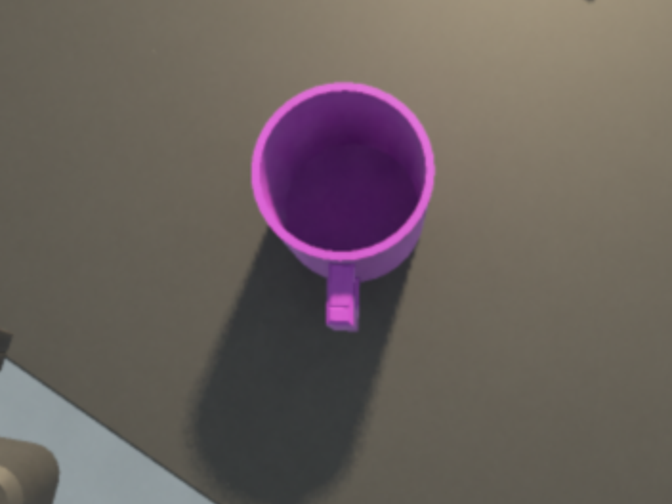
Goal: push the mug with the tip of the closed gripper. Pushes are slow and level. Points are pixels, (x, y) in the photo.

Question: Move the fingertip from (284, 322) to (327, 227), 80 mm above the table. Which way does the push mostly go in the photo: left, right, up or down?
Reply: up

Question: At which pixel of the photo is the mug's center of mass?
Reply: (348, 206)

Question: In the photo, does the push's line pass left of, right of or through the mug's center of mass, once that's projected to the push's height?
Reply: Through it

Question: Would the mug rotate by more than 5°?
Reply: No
